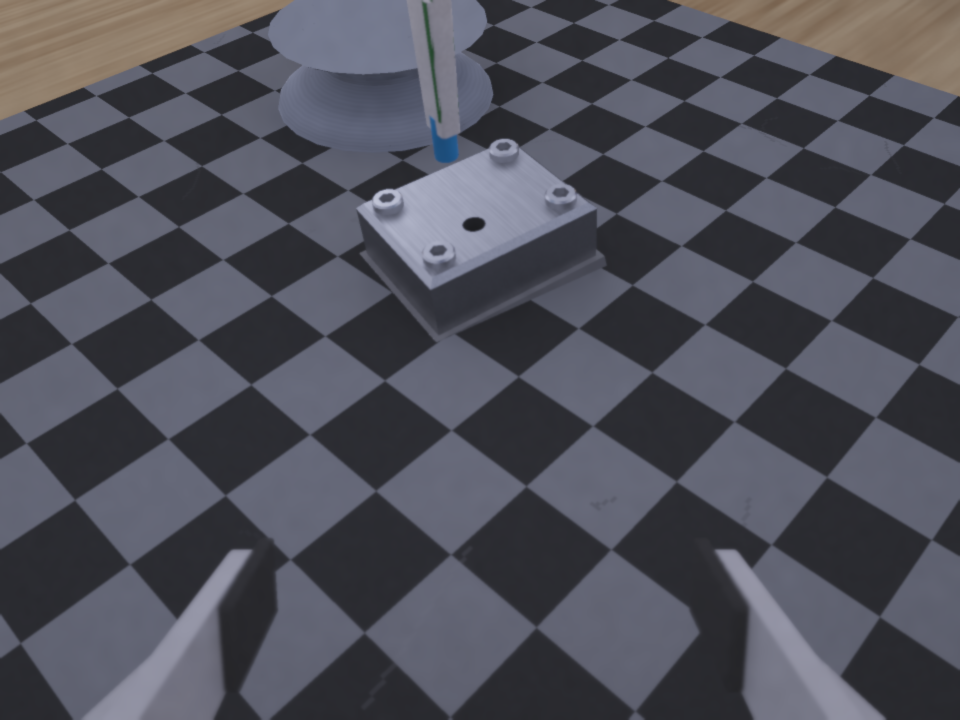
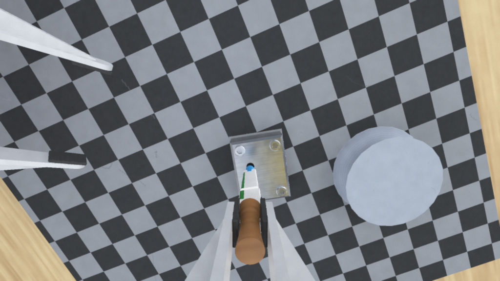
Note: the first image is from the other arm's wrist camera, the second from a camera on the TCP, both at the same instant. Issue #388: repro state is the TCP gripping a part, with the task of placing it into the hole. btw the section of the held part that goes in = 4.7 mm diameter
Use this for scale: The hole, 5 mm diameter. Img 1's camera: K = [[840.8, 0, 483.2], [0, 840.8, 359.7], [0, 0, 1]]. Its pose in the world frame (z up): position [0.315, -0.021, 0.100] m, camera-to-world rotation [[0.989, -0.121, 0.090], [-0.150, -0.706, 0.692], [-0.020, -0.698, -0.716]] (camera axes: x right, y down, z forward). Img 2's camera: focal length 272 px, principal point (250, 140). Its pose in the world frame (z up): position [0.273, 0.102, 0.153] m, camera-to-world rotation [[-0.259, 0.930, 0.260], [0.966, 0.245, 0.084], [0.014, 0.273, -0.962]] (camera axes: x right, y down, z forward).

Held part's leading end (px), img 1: (446, 156)
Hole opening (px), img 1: (473, 224)
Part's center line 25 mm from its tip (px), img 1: (432, 31)
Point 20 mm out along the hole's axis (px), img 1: (464, 142)
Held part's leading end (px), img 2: (249, 169)
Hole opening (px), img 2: (250, 166)
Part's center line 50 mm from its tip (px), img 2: (249, 211)
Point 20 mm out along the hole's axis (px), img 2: (250, 177)
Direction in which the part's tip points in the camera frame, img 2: [0.00, -0.22, 0.98]
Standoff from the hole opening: 18.4 mm
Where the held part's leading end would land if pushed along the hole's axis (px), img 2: (249, 160)
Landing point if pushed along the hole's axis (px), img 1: (456, 231)
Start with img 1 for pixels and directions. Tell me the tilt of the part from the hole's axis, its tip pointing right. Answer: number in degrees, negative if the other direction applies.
-1
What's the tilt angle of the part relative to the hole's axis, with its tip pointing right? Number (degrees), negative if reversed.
-1
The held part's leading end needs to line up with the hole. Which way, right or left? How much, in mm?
Right, 3.8 mm
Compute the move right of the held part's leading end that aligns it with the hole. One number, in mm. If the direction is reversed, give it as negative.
3.8
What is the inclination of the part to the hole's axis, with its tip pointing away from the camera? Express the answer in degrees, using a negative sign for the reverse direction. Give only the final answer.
0
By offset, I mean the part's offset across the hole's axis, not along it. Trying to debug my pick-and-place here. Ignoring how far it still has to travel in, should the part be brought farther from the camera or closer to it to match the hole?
Farther
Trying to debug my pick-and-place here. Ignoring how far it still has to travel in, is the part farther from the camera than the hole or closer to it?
Closer
